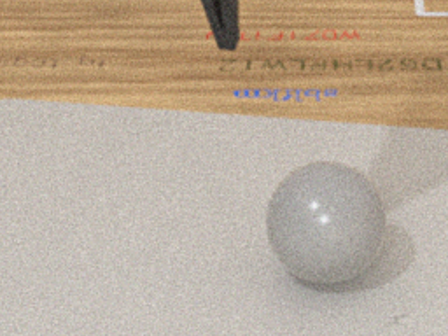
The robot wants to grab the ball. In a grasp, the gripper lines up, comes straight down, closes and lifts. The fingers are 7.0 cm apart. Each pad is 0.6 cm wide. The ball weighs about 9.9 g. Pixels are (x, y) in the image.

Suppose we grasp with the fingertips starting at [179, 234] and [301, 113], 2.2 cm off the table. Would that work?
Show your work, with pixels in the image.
Way in: clear.
Between the pads: nothing. They close 0.9 cm to the side of it.
Answer: No
